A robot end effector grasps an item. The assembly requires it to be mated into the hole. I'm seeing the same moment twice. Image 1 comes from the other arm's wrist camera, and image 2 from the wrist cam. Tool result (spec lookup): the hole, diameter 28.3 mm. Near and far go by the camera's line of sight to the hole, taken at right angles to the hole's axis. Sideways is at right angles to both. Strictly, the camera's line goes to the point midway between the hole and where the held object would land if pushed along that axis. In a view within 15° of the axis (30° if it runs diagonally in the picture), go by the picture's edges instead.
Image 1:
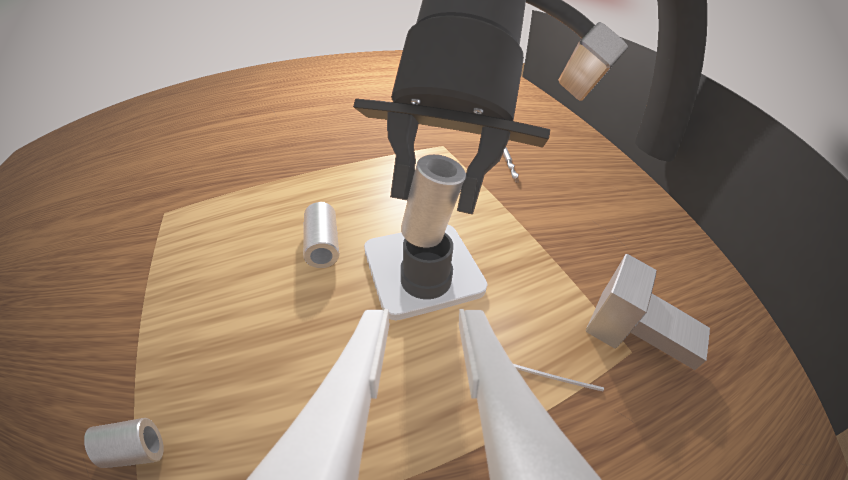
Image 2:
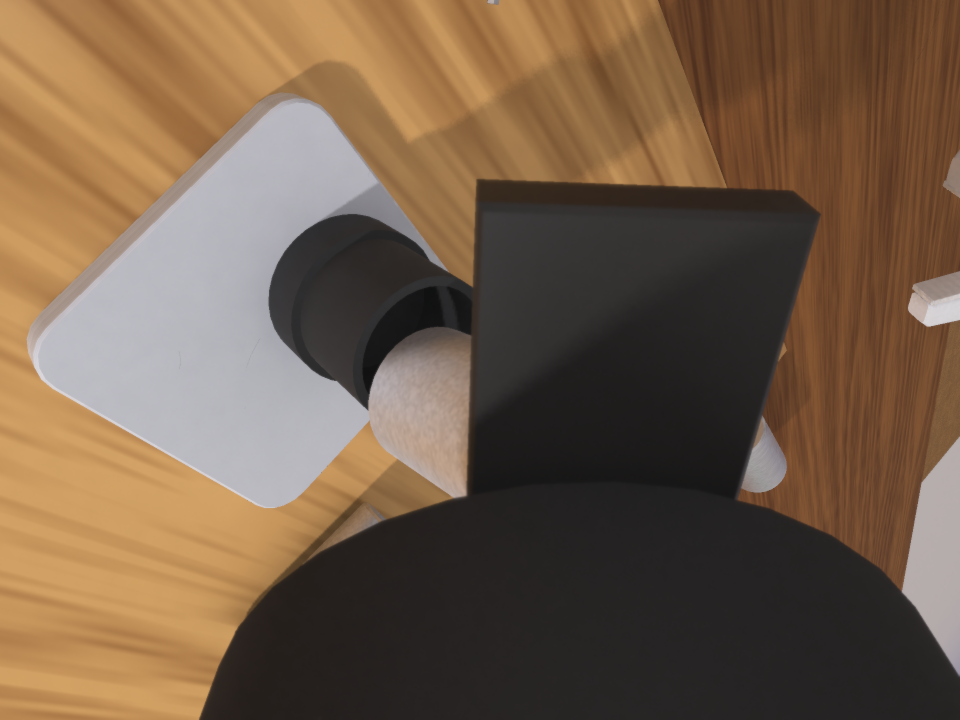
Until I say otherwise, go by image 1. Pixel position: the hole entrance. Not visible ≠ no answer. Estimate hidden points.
(428, 244)
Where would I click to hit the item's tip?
(422, 231)
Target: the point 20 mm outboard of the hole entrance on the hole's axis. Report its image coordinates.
(429, 220)
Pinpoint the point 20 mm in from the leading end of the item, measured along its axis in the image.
(429, 207)
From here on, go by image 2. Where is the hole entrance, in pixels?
(424, 352)
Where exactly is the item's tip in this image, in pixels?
(430, 395)
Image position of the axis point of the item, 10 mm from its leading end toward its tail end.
(460, 410)
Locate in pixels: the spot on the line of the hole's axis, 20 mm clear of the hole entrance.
(485, 398)
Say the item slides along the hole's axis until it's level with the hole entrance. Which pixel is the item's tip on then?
(411, 379)
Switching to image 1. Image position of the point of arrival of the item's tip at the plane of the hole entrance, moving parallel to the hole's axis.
(421, 239)
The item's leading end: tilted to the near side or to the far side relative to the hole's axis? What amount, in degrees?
3.1° to the far side
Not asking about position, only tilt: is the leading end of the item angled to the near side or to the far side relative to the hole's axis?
Far side
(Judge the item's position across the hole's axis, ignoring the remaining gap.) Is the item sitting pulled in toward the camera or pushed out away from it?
Pushed out away from the camera, 4.5 mm.
